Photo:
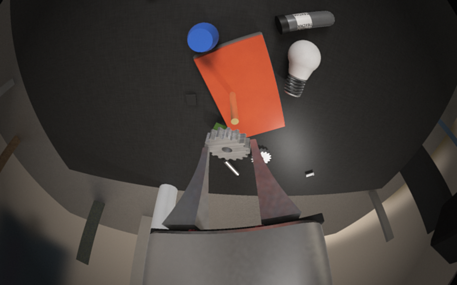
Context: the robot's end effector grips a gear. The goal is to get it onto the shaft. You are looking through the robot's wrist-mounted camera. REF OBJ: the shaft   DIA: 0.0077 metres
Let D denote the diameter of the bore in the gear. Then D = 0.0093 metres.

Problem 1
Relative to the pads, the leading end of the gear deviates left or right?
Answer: right
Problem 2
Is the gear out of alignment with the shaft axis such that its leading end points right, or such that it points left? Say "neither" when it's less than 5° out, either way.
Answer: right
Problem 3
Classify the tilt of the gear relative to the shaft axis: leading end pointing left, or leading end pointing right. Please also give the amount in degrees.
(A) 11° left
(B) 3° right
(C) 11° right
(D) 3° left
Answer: C
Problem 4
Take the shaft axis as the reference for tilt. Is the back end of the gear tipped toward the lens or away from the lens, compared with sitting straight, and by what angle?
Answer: Away from the lens, 14°
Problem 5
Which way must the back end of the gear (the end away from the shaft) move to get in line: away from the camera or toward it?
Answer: Toward it
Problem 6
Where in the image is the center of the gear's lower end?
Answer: (228, 140)
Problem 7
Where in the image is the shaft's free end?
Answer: (234, 121)
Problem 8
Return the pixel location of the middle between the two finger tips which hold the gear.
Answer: (229, 144)
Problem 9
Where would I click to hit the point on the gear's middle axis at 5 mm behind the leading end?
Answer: (227, 145)
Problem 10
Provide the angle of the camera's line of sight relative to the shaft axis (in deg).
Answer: 36°
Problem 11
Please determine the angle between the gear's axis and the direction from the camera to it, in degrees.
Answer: 58°
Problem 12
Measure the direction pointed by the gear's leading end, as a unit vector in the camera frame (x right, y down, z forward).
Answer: [0.17, -0.85, 0.50]
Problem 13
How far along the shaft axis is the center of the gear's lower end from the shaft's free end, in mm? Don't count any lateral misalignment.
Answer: 26 mm
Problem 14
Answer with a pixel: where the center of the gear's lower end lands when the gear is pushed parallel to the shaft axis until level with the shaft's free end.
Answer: (228, 123)
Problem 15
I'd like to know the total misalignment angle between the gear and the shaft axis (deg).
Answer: 18°
